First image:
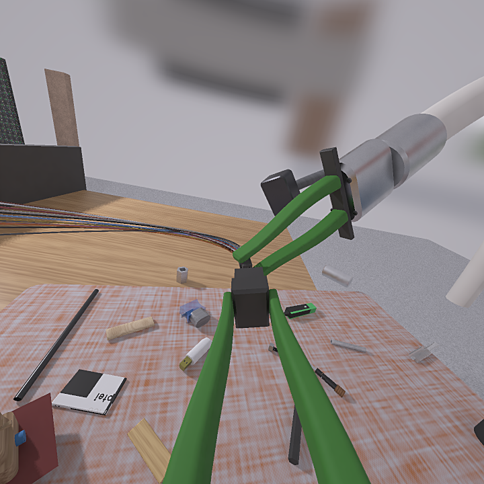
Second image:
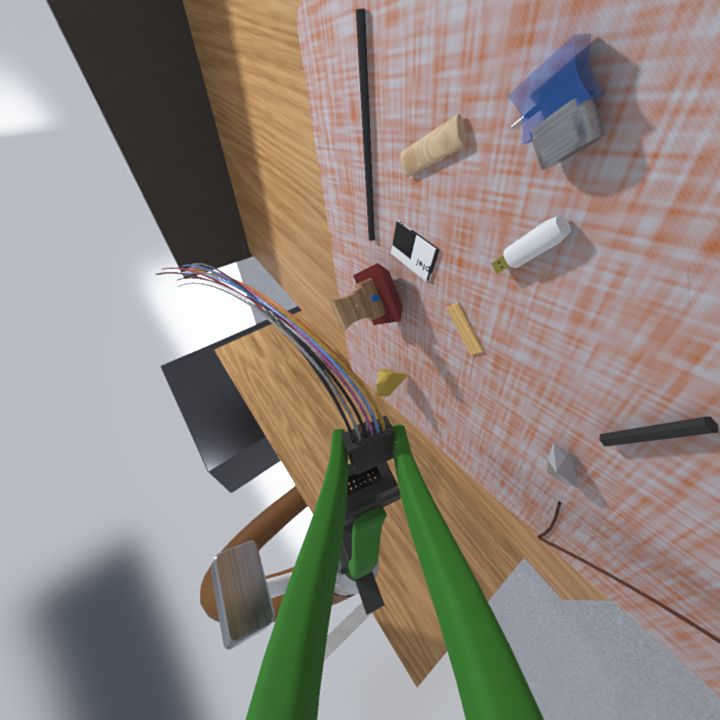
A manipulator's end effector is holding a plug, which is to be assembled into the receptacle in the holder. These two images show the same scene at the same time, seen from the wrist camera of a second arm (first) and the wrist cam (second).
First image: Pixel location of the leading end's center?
[248, 274]

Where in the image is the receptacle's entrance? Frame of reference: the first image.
[249, 284]

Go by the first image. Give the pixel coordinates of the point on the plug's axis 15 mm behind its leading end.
[245, 263]

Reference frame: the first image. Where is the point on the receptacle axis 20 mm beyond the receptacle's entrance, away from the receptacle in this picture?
[248, 267]

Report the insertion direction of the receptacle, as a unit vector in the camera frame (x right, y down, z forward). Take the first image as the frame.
[0.01, 0.48, -0.88]

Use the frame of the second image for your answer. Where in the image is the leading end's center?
[372, 459]

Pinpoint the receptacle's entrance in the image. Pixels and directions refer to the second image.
[362, 479]

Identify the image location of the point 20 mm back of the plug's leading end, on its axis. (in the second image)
[367, 434]

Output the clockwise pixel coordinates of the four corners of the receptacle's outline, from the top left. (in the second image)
[341, 479], [376, 464], [383, 479], [347, 495]

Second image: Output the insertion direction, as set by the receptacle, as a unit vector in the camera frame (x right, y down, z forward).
[0.06, 0.62, 0.79]

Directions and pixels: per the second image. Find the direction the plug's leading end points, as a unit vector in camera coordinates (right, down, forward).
[0.10, 0.70, 0.71]

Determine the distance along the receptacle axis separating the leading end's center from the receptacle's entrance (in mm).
19.2 mm

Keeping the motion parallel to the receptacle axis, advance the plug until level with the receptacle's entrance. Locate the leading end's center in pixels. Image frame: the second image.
[372, 473]

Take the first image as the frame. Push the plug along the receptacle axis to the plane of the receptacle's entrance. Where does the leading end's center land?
[249, 291]

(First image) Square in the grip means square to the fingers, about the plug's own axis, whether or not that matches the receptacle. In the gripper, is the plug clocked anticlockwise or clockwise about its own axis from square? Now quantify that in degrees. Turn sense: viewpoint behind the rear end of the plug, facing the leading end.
anticlockwise, 19.9°

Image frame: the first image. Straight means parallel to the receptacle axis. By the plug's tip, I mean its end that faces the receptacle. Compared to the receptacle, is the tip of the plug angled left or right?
Right.

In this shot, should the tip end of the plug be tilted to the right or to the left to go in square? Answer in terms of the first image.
It should be tilted to the left.

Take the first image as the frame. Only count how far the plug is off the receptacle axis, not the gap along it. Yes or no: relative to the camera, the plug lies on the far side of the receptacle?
Yes

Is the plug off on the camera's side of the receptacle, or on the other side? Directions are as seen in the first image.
the other side
